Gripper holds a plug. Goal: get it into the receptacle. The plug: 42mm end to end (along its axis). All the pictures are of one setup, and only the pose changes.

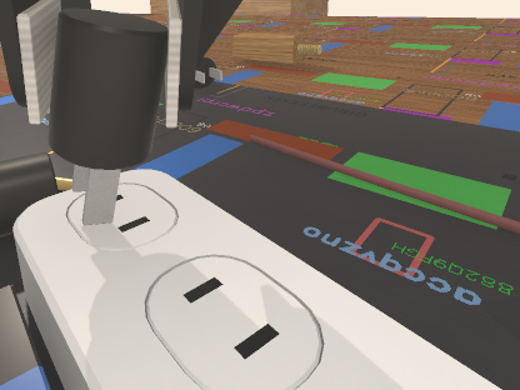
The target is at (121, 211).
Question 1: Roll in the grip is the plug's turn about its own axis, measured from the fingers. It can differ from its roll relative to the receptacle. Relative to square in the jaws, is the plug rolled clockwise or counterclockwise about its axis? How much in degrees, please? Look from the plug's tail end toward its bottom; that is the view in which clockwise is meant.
Counterclockwise, 21 degrees

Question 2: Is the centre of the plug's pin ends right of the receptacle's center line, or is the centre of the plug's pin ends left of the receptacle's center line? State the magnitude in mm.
Left, 6.7 mm

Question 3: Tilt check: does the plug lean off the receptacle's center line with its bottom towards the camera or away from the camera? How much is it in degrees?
Away, 4 degrees

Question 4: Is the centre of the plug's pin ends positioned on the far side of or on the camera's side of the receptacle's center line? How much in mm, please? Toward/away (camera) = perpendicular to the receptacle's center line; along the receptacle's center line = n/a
Camera's side, 2.5 mm

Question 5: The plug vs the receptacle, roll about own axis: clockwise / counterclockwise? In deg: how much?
Clockwise, 11 degrees

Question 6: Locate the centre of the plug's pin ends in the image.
(91, 205)

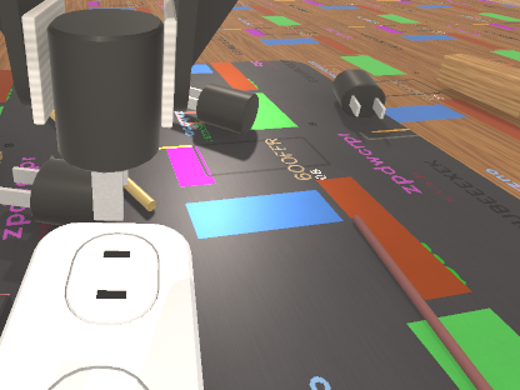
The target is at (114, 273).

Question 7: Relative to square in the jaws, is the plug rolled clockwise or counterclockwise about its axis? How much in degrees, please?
0 degrees

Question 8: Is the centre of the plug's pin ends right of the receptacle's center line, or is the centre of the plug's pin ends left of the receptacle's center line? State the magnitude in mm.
0.0 mm

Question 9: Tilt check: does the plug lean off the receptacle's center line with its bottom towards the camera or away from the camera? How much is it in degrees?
0 degrees

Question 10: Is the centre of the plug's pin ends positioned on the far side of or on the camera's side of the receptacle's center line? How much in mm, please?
0.0 mm

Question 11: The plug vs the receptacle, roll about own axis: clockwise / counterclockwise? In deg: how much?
0 degrees

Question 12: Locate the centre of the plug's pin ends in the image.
(112, 200)

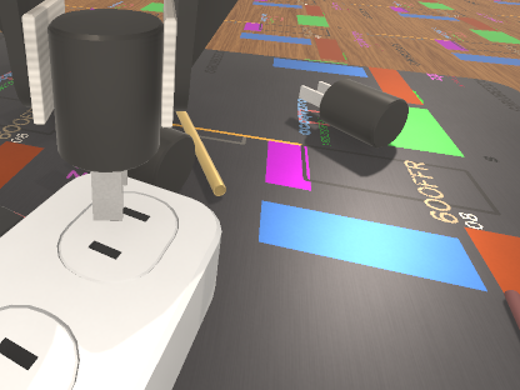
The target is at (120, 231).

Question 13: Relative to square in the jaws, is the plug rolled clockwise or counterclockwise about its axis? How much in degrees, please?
0 degrees

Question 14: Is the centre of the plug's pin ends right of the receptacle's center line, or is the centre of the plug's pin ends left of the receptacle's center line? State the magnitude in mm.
Left, 1.9 mm

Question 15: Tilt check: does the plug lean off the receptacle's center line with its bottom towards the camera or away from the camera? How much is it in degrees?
0 degrees

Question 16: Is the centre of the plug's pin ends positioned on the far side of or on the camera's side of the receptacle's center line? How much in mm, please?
Far side, 5.3 mm

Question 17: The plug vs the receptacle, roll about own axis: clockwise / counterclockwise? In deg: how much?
Counterclockwise, 27 degrees

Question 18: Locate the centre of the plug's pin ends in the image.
(111, 201)

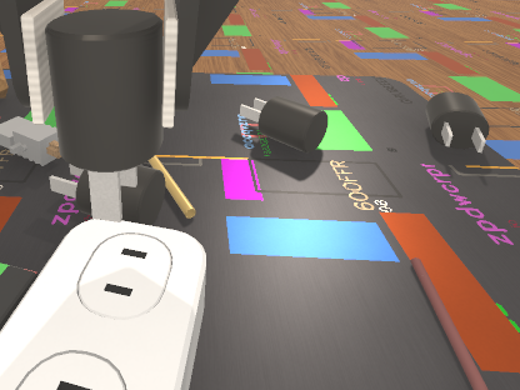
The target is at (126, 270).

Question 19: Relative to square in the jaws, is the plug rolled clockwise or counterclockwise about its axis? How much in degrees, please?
Clockwise, 12 degrees

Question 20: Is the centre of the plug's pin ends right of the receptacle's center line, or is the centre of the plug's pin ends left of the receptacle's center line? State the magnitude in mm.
Left, 1.5 mm

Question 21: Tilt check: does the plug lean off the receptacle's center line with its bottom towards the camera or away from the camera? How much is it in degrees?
0 degrees

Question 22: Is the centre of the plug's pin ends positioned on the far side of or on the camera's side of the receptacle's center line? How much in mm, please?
Camera's side, 4.6 mm

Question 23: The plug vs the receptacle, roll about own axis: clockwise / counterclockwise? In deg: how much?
Counterclockwise, 3 degrees

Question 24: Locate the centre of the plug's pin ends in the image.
(116, 201)

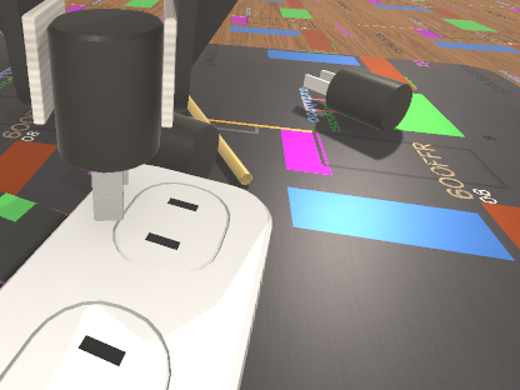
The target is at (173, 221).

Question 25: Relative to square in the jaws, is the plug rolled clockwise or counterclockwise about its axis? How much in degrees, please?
0 degrees

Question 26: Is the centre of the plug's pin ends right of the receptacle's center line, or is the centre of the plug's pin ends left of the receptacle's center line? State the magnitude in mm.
Left, 13.9 mm

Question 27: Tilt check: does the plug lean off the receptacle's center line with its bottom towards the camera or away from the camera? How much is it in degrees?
0 degrees

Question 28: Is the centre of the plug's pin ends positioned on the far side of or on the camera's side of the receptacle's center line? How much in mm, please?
Far side, 6.2 mm

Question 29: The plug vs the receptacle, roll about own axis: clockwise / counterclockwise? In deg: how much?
Counterclockwise, 22 degrees

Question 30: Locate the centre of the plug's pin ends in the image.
(112, 200)
